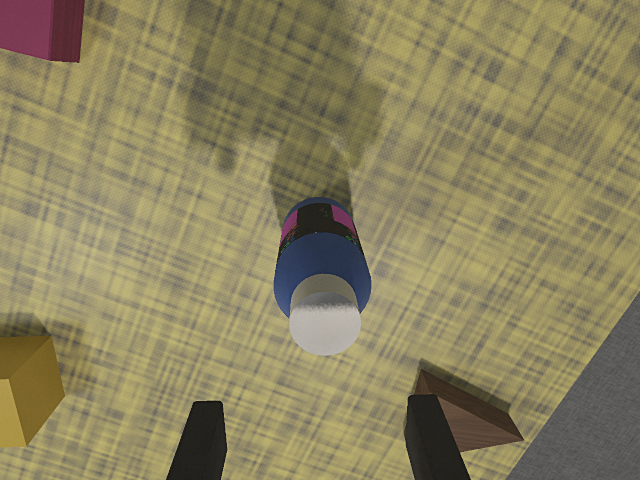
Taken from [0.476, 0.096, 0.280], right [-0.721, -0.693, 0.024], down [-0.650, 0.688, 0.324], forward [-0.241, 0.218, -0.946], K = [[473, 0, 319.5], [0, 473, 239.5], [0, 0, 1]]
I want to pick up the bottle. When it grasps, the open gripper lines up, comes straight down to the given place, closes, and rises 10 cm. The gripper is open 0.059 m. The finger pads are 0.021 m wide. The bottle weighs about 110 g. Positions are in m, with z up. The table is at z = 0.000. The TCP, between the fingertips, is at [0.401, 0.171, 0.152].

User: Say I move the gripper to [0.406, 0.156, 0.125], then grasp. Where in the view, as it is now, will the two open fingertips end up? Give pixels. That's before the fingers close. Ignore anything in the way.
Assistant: [254, 342] and [411, 337]

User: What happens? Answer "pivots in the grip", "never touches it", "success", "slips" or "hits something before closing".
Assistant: never touches it

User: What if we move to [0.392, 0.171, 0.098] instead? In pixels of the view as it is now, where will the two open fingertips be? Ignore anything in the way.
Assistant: [261, 349] and [394, 346]
